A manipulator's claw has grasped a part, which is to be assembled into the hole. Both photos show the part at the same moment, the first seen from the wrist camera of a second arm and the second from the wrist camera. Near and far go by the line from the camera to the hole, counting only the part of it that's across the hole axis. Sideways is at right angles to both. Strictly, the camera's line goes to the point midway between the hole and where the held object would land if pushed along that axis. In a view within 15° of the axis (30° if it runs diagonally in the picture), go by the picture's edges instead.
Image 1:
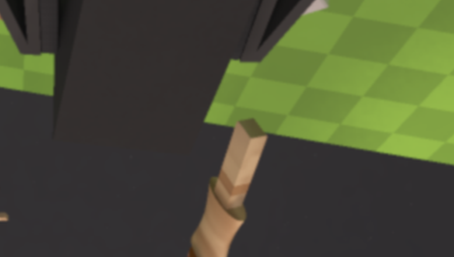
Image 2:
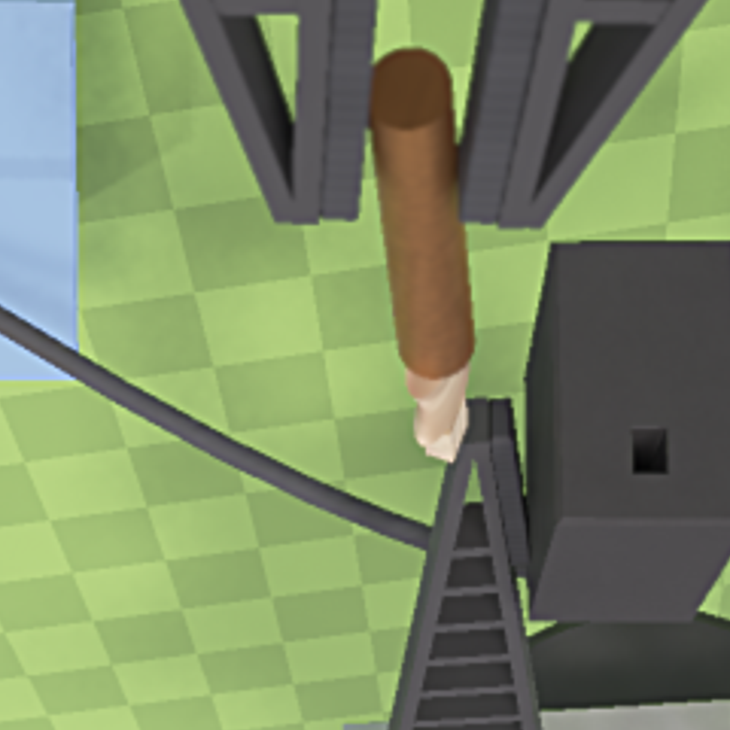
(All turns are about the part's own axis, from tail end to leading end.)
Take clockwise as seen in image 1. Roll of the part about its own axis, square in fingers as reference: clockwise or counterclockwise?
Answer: counterclockwise
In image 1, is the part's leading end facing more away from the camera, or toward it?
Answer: toward
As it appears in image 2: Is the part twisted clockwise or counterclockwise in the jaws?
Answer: clockwise
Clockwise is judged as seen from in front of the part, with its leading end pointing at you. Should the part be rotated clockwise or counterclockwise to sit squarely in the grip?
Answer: clockwise
